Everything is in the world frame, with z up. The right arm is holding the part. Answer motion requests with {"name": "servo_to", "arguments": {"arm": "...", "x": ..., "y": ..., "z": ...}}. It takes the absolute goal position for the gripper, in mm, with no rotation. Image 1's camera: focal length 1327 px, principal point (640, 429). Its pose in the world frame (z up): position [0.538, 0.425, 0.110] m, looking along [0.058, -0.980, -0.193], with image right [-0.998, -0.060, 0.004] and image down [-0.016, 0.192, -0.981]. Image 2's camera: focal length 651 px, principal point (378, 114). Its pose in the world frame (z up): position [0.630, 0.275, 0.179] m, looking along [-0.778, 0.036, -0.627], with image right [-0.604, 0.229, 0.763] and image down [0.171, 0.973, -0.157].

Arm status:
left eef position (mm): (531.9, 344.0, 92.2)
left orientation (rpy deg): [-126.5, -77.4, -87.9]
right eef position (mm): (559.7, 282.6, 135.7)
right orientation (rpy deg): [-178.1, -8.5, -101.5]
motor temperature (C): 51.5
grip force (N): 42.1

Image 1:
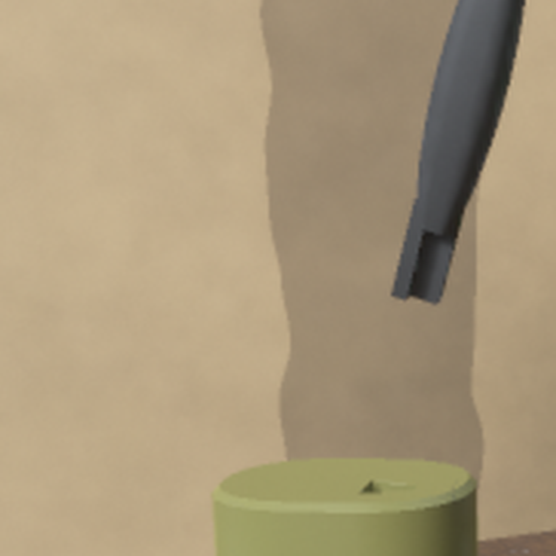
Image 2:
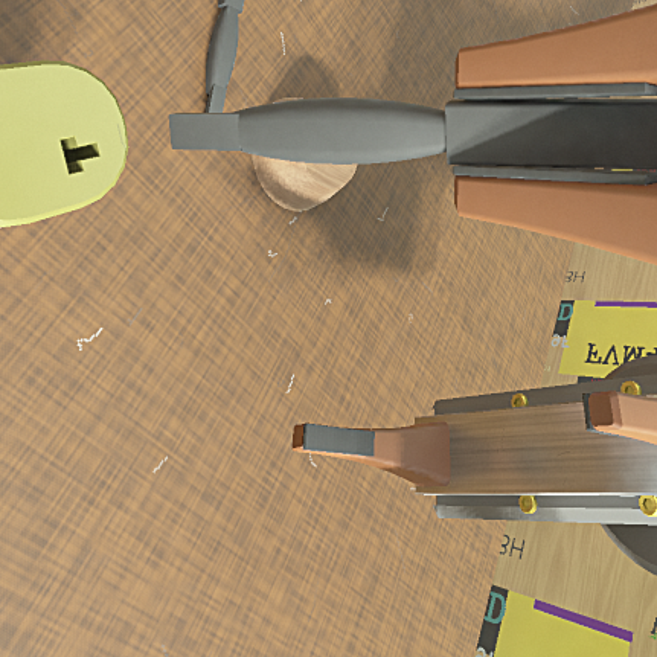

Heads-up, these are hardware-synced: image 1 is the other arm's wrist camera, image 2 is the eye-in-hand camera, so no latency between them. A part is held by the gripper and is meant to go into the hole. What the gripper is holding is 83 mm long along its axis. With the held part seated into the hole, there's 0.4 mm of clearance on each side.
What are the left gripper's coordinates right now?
(531.9, 344.0, 92.2)
